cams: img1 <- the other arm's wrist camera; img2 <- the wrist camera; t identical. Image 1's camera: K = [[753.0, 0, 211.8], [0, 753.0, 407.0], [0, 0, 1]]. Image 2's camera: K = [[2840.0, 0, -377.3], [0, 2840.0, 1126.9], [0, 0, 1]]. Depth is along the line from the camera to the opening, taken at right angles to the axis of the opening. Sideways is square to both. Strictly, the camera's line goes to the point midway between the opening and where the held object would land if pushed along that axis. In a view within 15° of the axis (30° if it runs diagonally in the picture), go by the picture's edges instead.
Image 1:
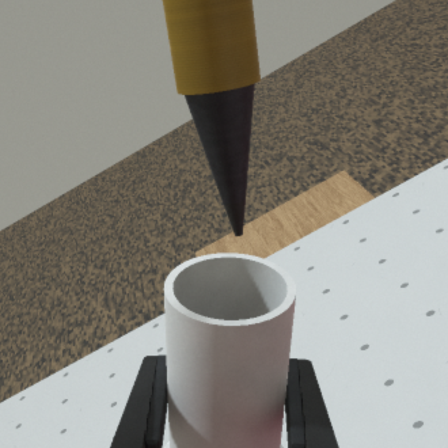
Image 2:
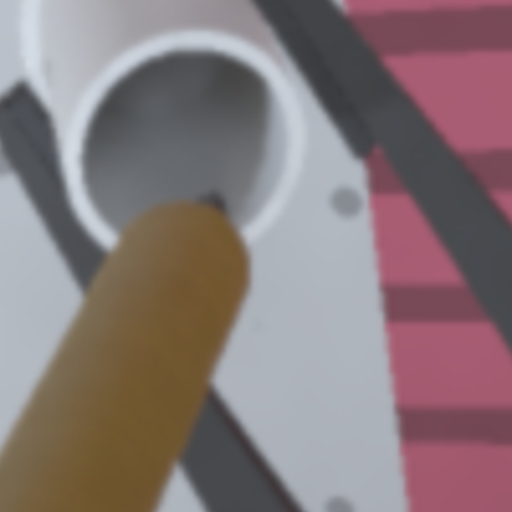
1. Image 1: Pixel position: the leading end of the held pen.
[238, 235]
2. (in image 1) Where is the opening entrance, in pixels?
[230, 287]
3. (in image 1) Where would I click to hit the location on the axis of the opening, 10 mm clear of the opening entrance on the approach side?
[232, 226]
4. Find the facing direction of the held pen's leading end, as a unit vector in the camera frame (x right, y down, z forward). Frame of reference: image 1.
[0.15, 0.85, 0.50]
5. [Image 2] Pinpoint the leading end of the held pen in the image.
[215, 198]
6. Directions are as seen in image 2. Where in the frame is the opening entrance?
[184, 152]
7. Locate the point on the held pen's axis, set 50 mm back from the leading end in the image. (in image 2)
[111, 413]
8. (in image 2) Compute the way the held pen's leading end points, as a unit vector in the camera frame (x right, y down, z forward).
[0.30, -0.54, 0.78]
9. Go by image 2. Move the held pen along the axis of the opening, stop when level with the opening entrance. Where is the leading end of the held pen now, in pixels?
[203, 158]
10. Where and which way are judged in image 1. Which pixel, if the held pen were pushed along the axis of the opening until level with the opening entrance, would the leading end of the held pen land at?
[236, 292]
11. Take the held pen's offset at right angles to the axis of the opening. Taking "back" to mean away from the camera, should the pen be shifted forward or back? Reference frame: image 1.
back
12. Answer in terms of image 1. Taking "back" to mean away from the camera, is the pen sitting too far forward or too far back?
too far forward
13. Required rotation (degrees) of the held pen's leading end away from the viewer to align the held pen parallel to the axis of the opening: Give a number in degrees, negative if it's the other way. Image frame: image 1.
11.2
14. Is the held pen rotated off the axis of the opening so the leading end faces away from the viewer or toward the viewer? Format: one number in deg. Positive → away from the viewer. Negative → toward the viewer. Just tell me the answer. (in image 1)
-11.2
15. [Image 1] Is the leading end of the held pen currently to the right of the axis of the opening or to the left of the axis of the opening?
right
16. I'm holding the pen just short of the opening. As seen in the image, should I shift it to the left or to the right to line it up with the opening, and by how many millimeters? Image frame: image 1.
To the left, 1 mm
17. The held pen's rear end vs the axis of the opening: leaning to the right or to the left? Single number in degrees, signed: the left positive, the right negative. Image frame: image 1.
9.6
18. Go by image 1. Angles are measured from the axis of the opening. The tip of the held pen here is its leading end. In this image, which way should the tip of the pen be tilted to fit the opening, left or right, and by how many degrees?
Left, 9.6 degrees
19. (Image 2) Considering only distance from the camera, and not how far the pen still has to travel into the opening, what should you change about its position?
Move it closer to the camera
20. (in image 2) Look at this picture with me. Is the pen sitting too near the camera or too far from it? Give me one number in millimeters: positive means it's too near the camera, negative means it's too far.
-1 mm
